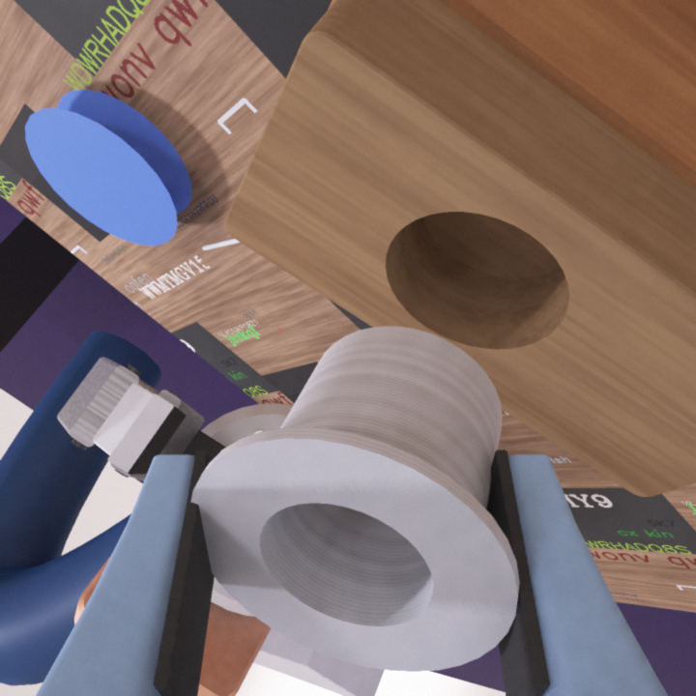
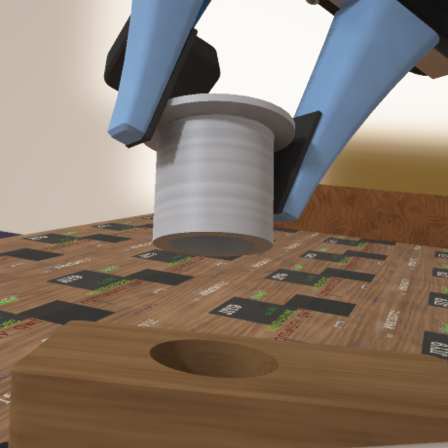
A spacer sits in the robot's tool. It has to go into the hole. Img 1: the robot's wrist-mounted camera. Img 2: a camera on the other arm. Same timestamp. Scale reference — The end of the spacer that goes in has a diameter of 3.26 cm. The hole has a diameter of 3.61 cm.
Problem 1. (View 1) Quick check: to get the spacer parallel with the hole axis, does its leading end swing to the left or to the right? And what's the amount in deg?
right, 2°

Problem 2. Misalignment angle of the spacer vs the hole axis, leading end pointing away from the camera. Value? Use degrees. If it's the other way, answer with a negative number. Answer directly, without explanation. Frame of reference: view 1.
17
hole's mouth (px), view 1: [473, 286]
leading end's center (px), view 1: [403, 408]
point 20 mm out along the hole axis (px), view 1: [442, 364]
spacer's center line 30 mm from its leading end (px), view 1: [351, 548]
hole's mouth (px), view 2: [213, 356]
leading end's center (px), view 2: [212, 245]
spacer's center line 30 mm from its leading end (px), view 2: [215, 140]
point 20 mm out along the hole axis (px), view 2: [220, 286]
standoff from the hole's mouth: 31.3 mm
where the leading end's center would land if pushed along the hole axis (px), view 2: [202, 356]
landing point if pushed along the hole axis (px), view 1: [456, 281]
